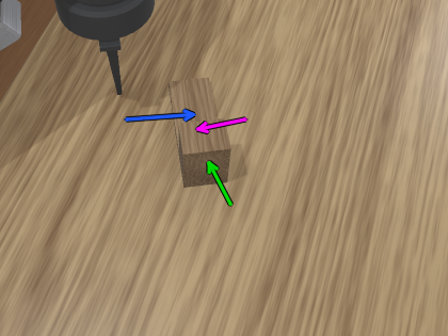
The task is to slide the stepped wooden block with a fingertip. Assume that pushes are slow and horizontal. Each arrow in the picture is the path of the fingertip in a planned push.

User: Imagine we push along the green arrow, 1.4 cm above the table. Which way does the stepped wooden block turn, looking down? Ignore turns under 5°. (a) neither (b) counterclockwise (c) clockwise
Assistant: a
